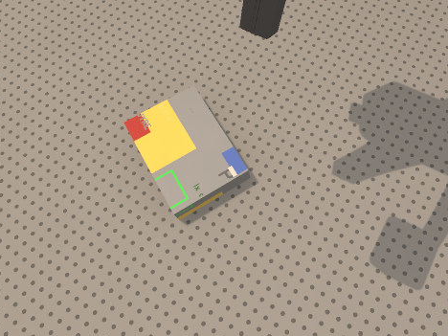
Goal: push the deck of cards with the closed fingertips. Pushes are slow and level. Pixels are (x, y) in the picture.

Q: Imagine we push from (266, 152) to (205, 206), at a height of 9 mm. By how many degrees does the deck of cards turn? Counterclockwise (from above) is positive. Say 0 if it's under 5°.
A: -40
